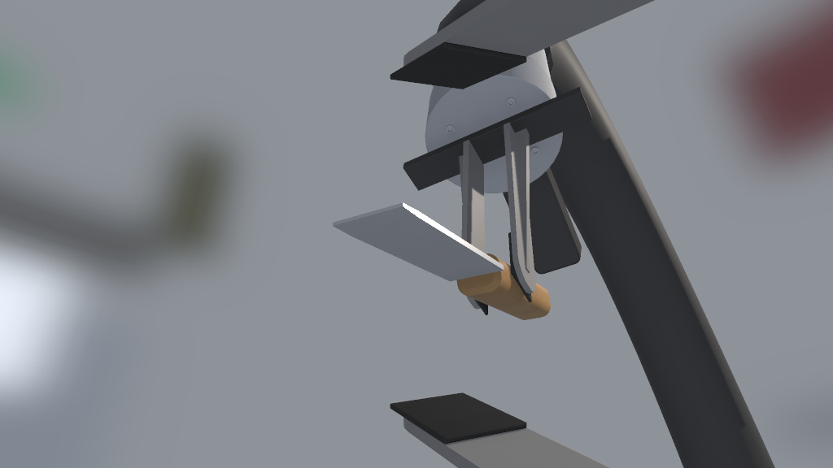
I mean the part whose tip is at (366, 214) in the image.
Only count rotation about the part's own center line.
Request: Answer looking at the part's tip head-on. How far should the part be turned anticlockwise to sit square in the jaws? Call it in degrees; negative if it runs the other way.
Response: +6
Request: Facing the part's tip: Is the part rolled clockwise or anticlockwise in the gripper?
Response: clockwise
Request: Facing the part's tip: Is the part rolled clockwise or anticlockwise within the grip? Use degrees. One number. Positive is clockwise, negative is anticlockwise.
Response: +6
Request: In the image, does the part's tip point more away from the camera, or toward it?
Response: toward
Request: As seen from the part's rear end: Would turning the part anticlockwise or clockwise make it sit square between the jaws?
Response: clockwise
